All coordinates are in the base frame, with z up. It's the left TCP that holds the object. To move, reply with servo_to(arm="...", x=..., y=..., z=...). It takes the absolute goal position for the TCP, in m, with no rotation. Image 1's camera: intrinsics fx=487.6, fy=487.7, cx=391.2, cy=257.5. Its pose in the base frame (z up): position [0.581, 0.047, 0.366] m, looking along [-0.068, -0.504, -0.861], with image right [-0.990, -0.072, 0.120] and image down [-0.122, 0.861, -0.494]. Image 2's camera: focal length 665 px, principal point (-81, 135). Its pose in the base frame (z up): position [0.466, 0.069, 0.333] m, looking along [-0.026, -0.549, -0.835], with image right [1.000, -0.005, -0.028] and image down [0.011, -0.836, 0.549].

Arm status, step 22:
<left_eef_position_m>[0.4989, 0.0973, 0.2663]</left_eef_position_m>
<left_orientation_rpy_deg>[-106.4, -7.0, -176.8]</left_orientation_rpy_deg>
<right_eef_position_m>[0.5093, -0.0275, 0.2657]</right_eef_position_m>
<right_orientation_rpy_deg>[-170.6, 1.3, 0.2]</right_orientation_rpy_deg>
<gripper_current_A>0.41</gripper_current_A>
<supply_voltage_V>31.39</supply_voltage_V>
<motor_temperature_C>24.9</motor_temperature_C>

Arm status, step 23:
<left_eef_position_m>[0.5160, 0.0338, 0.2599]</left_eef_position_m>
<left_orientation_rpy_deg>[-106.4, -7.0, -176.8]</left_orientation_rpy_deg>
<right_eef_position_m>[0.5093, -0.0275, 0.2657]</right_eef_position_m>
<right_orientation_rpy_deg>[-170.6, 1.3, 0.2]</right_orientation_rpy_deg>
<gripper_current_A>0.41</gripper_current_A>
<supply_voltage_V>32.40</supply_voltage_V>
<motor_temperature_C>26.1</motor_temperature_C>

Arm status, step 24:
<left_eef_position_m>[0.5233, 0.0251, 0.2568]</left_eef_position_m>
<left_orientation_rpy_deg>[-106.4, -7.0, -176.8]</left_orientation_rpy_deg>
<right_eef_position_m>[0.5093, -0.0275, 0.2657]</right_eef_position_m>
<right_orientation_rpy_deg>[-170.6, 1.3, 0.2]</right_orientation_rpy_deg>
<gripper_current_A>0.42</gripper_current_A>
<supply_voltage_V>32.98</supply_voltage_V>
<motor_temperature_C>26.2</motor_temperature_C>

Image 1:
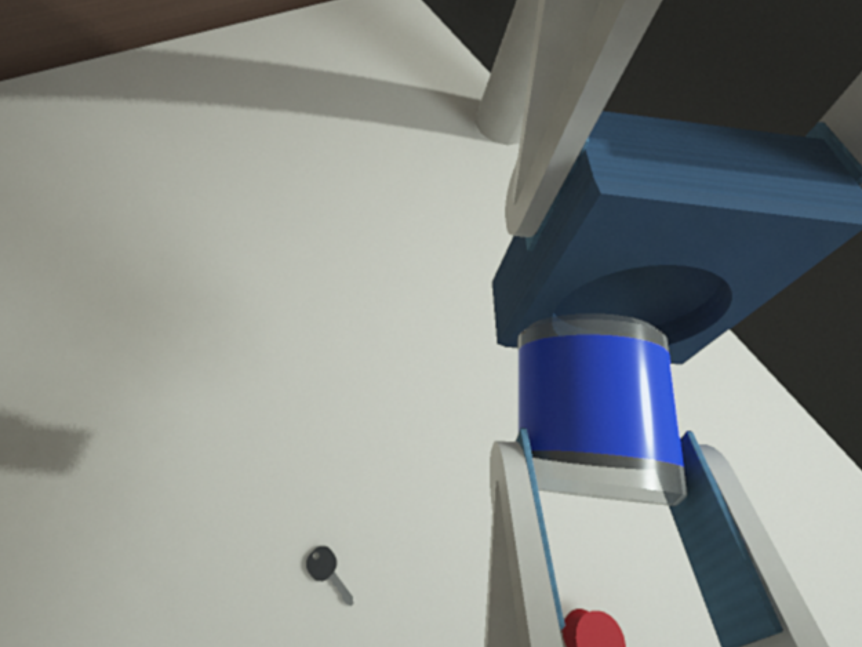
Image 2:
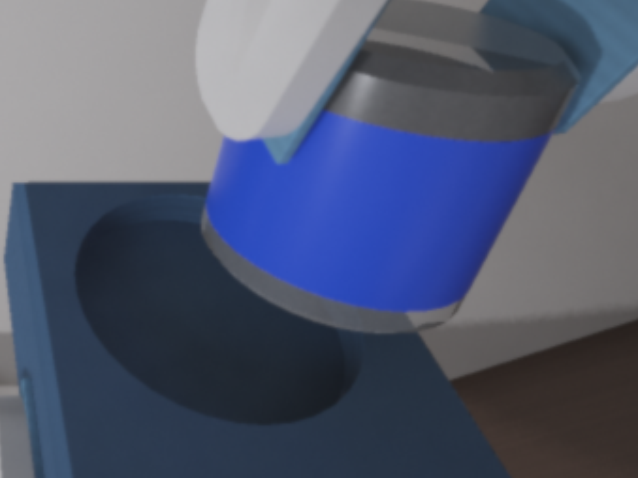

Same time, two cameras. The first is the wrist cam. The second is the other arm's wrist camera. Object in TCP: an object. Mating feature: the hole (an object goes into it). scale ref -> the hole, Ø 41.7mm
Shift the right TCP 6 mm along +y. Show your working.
Now at [0.5093, -0.0275, 0.2657]
Move by [0.0000, 0.0060, 0.0000]
x: 0.5093 + 0.0000 = 0.5093
y: -0.0275 + 0.0060 = -0.0215
z: 0.2657 + 0.0000 = 0.2657
So: servo_to(arm="right", x=0.5093, y=-0.0215, z=0.2657)
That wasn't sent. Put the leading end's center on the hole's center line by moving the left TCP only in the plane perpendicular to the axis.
servo_to(arm="left", x=0.5095, y=0.0250, z=0.2578)
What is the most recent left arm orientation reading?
[-106.4, -7.0, -176.8]
